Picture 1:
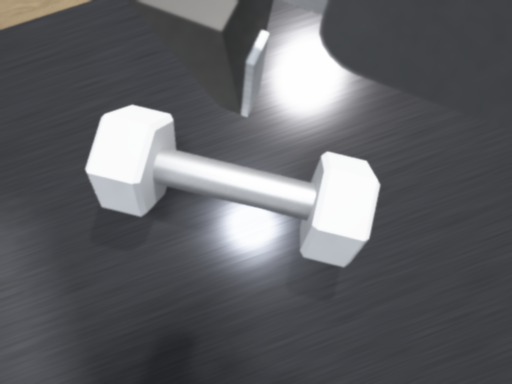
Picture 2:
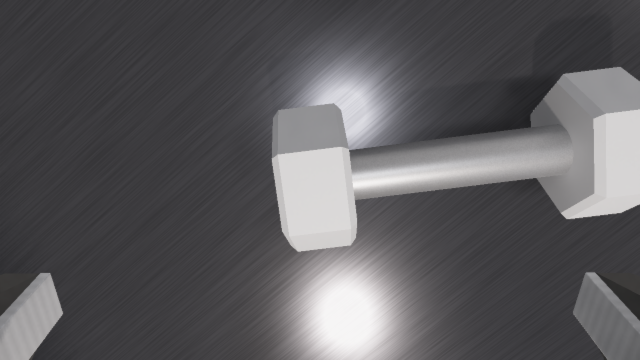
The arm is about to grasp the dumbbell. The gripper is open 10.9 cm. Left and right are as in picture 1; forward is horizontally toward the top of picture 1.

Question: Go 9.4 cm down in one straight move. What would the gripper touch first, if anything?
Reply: Nothing
